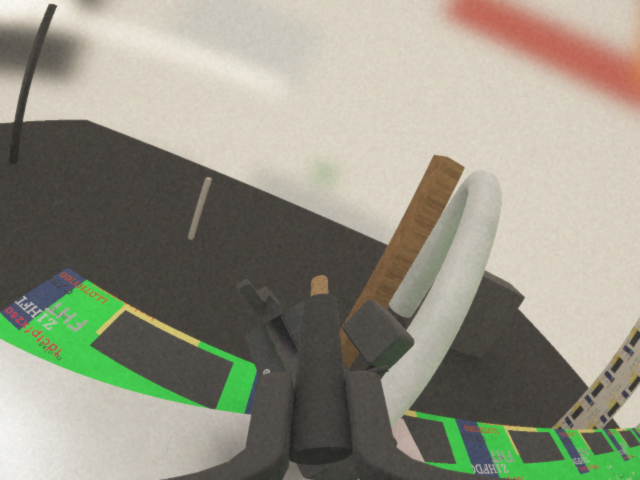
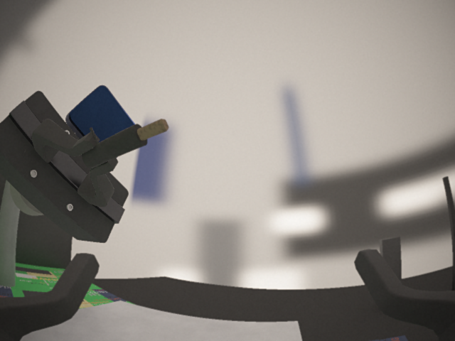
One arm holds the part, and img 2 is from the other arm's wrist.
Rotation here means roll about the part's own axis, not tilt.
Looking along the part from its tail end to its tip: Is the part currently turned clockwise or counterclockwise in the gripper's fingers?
Counterclockwise
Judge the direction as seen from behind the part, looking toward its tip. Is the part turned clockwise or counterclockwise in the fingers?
Counterclockwise
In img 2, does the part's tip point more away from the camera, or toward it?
Toward
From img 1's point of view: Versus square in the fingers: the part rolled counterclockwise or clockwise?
Counterclockwise
